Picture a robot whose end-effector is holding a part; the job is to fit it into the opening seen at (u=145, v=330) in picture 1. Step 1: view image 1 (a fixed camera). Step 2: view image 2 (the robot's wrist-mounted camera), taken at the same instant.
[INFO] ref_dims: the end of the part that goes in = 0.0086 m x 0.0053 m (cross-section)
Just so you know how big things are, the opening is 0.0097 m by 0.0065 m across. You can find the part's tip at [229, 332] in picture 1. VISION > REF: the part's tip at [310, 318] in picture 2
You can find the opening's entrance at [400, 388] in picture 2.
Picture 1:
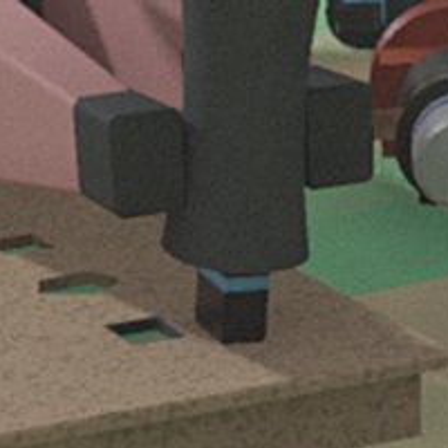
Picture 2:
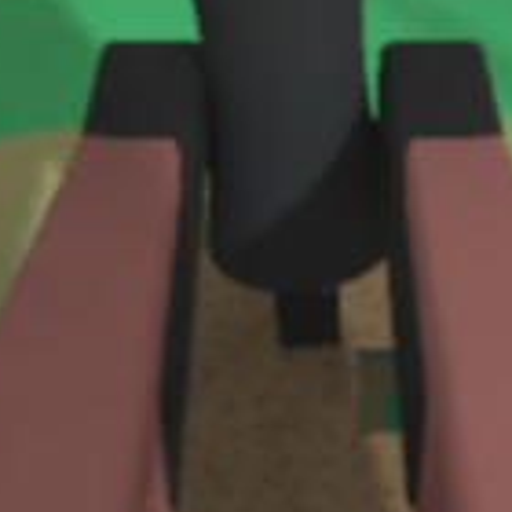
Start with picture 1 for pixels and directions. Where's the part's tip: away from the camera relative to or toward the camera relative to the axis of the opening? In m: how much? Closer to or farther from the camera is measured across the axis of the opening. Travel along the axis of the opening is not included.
0.0053 m toward
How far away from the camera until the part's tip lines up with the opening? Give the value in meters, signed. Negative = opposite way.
0.0053
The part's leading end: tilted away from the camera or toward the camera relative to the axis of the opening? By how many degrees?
3° away
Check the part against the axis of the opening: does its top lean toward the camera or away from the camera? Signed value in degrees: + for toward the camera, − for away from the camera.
3
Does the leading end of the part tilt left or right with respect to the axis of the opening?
Left
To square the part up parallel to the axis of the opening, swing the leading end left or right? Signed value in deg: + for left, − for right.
-6
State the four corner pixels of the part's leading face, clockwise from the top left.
[196, 322], [237, 319], [263, 342], [221, 345]
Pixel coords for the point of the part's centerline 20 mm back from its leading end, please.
[240, 157]
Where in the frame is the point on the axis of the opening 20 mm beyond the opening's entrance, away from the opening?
[133, 158]
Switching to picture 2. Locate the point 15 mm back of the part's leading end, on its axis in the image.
[296, 175]
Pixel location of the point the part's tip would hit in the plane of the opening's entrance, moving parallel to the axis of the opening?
[310, 323]
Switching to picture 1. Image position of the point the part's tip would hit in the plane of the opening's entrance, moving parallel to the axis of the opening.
[229, 337]
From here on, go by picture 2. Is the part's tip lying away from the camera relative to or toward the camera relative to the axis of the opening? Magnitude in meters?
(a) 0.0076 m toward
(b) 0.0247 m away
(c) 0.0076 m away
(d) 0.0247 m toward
c
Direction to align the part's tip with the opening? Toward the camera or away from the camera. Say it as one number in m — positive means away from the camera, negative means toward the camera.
-0.0076
